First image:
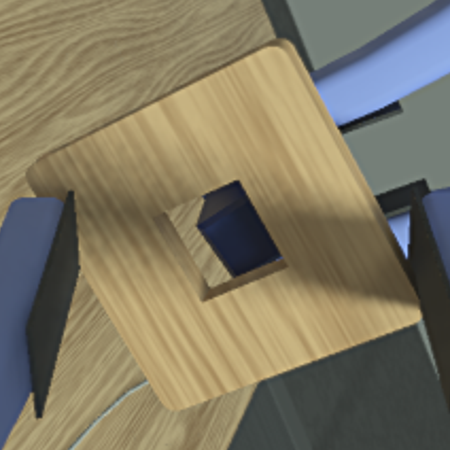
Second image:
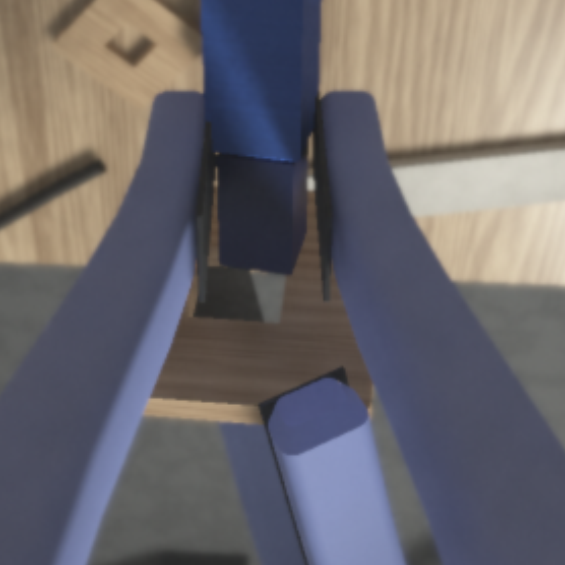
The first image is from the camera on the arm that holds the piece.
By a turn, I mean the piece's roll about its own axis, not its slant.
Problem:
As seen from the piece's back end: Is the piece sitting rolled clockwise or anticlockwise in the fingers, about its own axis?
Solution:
anticlockwise
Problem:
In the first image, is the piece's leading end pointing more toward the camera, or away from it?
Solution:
away
